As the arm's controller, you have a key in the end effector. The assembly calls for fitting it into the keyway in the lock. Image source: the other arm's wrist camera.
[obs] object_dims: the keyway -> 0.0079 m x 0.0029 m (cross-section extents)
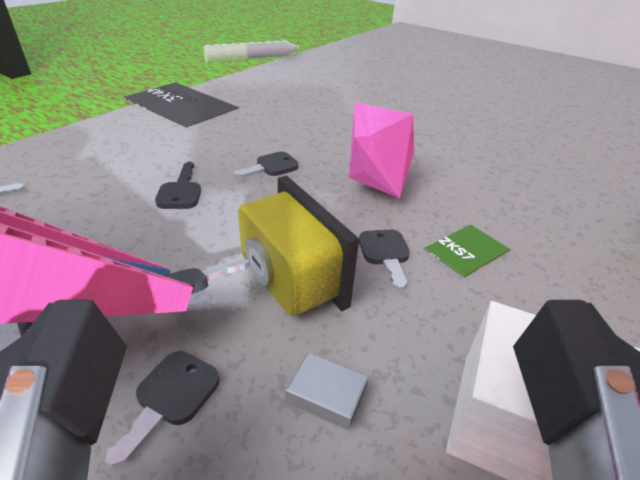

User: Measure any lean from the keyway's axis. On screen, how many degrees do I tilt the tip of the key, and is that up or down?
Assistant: 4°, up

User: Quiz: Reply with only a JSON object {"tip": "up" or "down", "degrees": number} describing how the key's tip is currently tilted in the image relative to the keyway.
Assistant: {"tip": "down", "degrees": 4}

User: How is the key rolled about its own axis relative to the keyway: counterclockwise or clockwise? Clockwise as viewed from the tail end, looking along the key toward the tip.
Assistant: Counterclockwise

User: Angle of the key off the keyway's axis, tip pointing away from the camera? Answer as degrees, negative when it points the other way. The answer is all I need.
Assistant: -2

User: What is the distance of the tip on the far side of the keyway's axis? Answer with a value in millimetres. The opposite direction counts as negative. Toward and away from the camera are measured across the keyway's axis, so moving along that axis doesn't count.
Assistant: -0.9

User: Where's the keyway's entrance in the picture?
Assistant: (256, 262)

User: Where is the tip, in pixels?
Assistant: (248, 263)

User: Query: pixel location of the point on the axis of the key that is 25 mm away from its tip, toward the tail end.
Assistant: (188, 280)

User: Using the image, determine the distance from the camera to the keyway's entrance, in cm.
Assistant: 18.1 cm

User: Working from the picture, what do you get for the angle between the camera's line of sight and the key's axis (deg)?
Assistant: 75°

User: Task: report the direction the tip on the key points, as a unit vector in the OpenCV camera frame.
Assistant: [0.87, -0.25, 0.43]

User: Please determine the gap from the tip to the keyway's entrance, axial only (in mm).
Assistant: 3.4 mm

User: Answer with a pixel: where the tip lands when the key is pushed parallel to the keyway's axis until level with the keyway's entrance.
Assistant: (256, 260)

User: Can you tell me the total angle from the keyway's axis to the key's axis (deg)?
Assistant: 5°
